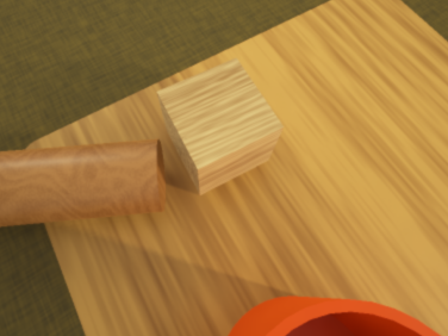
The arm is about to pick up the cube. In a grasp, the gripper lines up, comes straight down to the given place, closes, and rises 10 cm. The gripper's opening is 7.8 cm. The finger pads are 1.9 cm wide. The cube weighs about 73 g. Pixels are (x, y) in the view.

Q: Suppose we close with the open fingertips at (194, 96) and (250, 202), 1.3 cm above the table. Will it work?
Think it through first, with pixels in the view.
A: Way in: clear.
The fingers overlap it by 3.7 cm from their tips.
Width at the pads: 5.1 cm
Once gripped, the pads press on it head-on.
Weight: about 73 g
Center of mass: (217, 129), 0.1 cm horizontally from the middle of where it's gripped
The pads can hold that.
Answer: Yes
